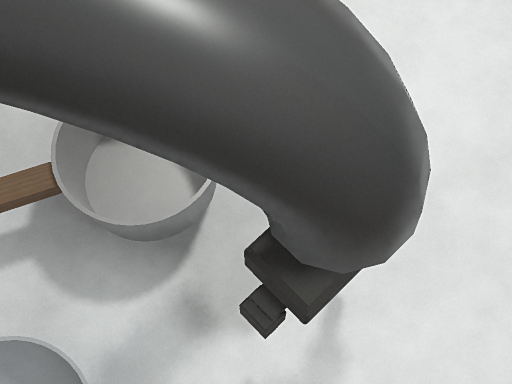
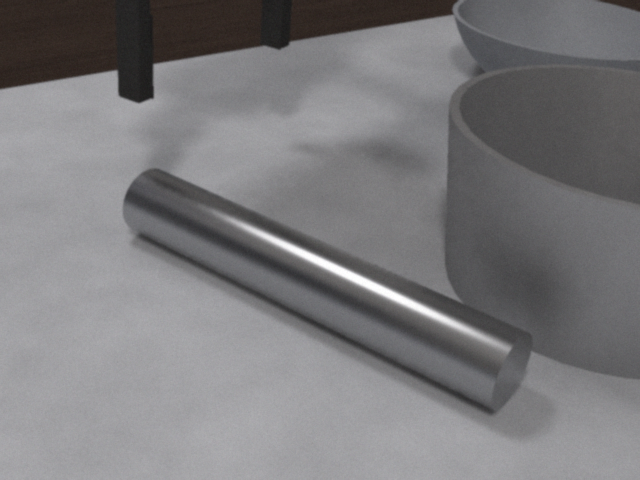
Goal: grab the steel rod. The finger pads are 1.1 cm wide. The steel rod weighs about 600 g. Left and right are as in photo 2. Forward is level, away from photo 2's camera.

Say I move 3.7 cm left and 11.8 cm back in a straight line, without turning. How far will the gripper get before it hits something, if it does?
All the way
